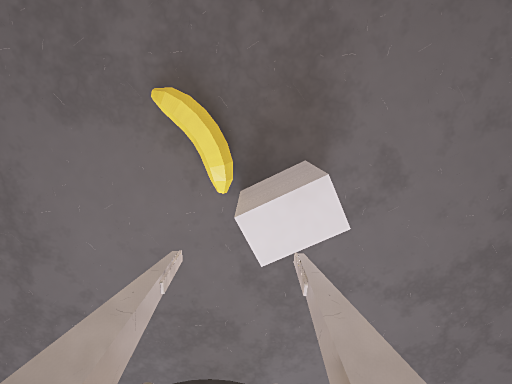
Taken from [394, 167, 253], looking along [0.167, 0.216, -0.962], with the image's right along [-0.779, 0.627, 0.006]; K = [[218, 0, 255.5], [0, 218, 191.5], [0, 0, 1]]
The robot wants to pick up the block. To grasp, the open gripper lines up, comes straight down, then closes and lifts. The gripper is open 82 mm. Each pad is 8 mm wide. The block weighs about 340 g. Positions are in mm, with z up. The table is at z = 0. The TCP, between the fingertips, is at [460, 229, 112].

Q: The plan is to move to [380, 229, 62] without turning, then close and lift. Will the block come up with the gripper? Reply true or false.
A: false
